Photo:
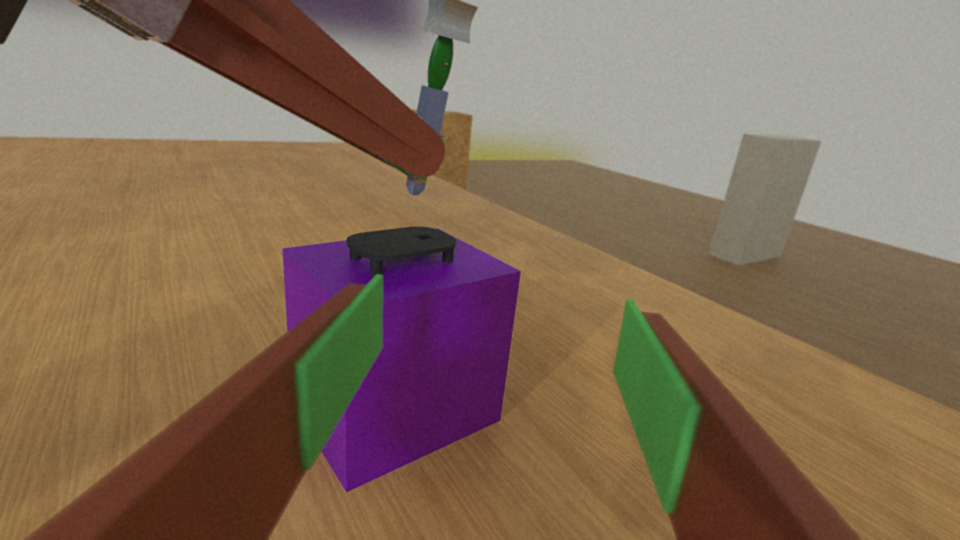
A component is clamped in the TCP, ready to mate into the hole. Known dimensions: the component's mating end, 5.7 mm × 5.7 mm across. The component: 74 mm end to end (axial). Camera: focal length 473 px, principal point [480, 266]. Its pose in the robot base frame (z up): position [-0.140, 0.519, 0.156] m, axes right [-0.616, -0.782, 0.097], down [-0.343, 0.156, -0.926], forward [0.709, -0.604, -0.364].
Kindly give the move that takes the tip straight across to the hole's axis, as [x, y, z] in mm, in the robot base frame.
[-0.2, -6.0, 0.0]
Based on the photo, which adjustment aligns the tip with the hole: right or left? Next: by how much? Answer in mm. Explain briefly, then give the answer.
Tip at [413, 194], hole at [423, 236]
Gap along the axis ≈ 19.4 mm
Pushed straight in, it lands at [411, 238]
Its miss has a component of 11.9 px left
Scale that way ≈ 2.3 px/mm
Offset = 11.9 / 2.3 = 5.2 mm
So: 5.2 mm right
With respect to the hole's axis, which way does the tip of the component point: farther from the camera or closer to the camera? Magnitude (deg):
4° farther
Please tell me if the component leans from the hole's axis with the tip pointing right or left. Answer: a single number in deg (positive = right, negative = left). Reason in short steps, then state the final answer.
Tip at [413, 194]
50 mm back along its center line: [439, 69]
If it were straight, that would be at [419, 65]
The difference has a component of 19.9 px right
At about 2.67 px/mm, that's 19.9 / 2.67 = 7.5 mm
Its back end leans asin(7.5 / 50) = 9° that way, so its tip points left
So: -9
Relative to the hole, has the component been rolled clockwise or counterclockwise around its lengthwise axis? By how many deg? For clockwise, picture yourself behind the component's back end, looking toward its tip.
Unclear from this view: somewhere between 18° clockwise and 16° counterclockwise. I'd look again from closer, or from another side.
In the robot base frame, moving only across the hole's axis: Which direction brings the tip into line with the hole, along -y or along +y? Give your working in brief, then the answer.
Move right ≈ 5.2 mm, along [-0.53, -0.85, 0.00]
Move farther from the camera ≈ 3.1 mm, along [0.85, -0.53, 0.00]
y: 5.2 × -0.85 + 3.1 × -0.53 = -6.1 mm
So: -y
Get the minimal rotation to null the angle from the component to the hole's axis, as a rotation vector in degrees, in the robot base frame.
[-5, 8, 0]
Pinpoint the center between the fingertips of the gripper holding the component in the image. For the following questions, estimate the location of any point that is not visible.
[426, 159]
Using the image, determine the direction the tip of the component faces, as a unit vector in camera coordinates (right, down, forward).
[-0.25, 0.88, 0.40]
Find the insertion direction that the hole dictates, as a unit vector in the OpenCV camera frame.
[-0.10, 0.93, 0.36]
